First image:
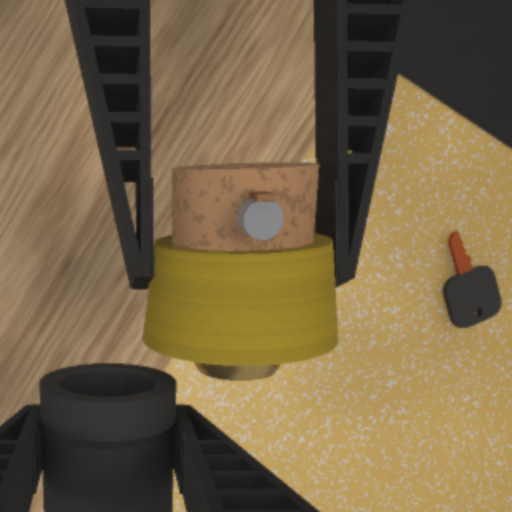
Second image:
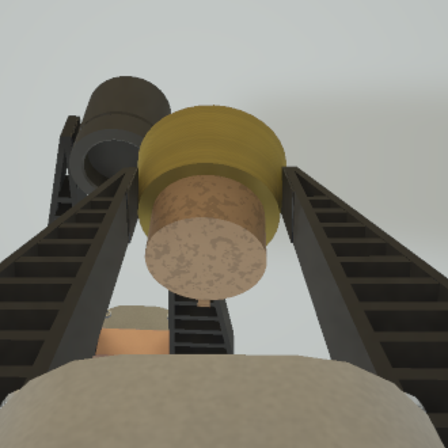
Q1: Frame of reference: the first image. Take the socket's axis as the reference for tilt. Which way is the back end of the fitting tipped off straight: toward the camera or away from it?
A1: The back end is tipped toward the camera.
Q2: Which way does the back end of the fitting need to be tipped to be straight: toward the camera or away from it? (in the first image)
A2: The back end needs to be tipped away from the camera.
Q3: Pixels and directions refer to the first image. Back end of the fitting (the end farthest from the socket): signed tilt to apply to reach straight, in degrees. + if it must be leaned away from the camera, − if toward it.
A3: 3°
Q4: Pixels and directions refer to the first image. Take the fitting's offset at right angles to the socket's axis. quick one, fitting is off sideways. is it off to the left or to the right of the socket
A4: to the right
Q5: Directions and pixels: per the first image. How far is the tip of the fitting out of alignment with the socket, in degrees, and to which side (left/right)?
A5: 2 degrees, right
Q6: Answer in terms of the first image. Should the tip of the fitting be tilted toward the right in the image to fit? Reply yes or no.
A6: no
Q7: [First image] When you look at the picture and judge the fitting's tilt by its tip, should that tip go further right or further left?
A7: The tip should go further left.
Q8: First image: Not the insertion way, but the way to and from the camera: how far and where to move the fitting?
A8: 13 mm closer to the camera
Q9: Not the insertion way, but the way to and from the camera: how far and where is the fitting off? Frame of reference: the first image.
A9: 13 mm too far from the camera
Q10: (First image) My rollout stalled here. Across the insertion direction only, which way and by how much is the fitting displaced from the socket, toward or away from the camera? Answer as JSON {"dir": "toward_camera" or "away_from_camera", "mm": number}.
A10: {"dir": "away_from_camera", "mm": 13}
